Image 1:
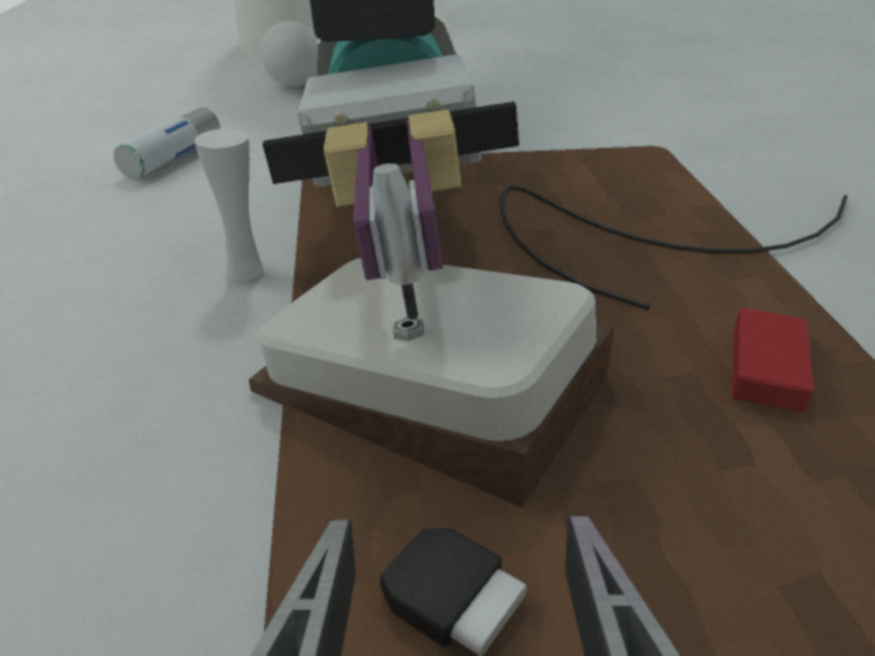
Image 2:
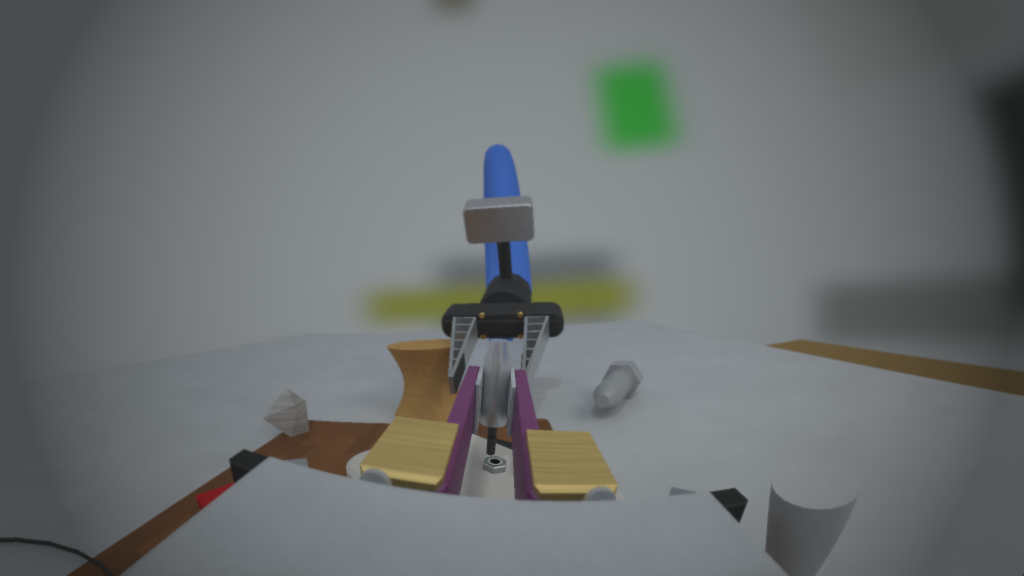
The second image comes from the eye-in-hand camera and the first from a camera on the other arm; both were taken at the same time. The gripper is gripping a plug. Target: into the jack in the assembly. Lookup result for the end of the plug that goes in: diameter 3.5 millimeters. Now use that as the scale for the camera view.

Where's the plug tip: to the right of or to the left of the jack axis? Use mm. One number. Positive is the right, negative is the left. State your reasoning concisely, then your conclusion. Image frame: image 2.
Tip at [490, 453], jack at [495, 461]
Gap along the axis ≈ 2.7 mm
Pushed straight in, it lands at [490, 459]
Its miss has a component of 5.1 px to the left
Scale that way ≈ 2.54 px/mm
Offset = 5.1 / 2.54 = 2.0 mm
Answer: -2.0

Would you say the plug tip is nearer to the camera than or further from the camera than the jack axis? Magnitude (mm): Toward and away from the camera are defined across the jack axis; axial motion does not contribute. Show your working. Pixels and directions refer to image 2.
Image 2: tip at [490, 453], jack at [495, 461]
Image 1: tip at [413, 317], jack at [407, 324]
Let g be the gap along the axis, d the offset away from image 2's camera, and s the offset to the right in image 2
s ≈ -2.0 mm
In image 2 it looks 2.9 mm out along the axis: 0.85 g + 0.52 d = 2.9
In image 1 it looks 1.7 mm out along the axis: 0.87 g - 0.49 d + 0.03 s = 1.7
Solving: g = 2.7 mm, d = 1.2 mm
Answer: Further, 1.2 mm

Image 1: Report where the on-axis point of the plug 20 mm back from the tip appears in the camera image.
[402, 257]

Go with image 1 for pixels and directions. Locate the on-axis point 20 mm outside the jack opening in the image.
[396, 264]

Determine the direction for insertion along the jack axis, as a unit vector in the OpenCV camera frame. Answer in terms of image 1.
[0.14, 0.85, 0.50]

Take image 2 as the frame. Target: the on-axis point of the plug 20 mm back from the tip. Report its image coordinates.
[494, 407]

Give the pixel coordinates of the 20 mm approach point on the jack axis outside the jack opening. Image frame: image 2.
[498, 416]

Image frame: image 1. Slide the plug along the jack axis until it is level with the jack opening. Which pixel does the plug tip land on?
[414, 325]

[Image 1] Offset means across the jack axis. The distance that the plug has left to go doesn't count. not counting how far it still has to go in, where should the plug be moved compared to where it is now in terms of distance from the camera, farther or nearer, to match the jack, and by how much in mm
farther, 1.3 mm
